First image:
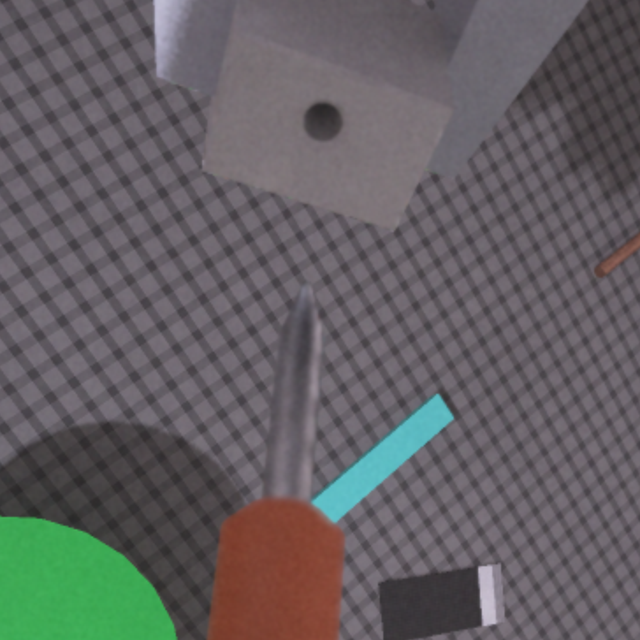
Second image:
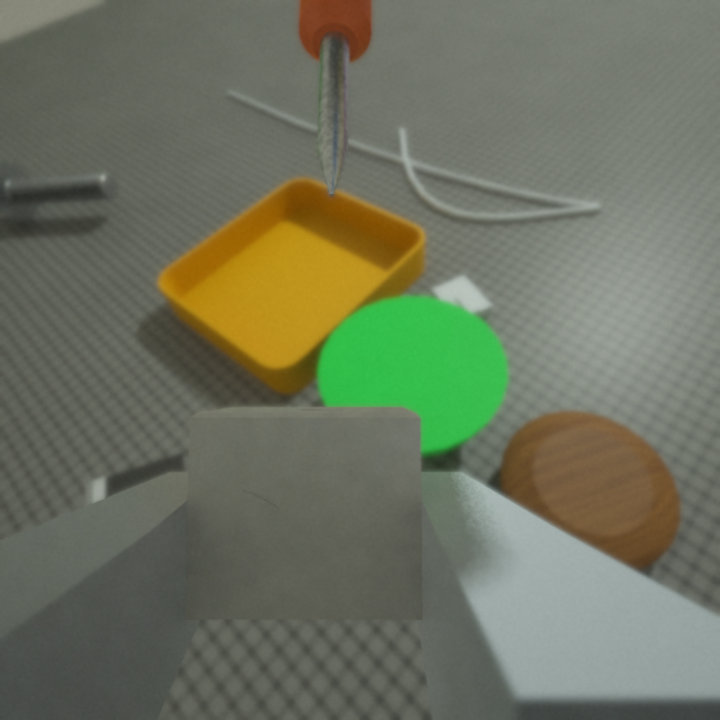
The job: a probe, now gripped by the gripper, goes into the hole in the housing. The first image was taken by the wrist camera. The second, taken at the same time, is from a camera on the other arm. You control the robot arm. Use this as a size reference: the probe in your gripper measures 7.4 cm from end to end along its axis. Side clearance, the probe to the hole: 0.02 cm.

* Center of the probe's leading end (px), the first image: [306, 282]
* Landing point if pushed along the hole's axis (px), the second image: [330, 409]
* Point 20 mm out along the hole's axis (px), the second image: [318, 253]
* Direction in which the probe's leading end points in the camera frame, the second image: [0.00, 0.97, -0.26]
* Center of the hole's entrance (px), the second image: [317, 409]
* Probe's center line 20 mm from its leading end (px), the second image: [334, 71]

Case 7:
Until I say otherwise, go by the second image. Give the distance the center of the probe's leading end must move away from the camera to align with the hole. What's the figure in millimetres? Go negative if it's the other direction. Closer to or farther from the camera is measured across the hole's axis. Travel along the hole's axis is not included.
+0.2

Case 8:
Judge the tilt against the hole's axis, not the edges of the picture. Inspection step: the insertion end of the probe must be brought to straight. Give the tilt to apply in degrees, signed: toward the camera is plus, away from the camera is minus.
-11.6°

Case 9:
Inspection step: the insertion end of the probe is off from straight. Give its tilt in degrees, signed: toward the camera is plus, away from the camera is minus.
11.6°

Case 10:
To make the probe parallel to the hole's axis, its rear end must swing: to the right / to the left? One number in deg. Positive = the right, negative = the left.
-1.1

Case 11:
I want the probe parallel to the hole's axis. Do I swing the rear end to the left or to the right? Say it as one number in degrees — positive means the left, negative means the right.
+1.1
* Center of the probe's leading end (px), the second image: [331, 195]
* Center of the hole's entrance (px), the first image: [322, 126]
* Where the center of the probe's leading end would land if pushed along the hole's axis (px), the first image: [309, 121]
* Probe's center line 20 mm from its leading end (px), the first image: [289, 465]

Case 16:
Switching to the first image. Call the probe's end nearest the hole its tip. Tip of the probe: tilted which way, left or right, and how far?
3.8° to the right

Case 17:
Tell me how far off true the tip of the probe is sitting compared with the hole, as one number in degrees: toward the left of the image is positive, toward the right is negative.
-3.8°

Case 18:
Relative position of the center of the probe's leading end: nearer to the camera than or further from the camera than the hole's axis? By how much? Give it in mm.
Nearer, 0.6 mm

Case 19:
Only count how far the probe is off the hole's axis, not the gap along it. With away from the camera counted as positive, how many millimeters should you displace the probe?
0.6 mm
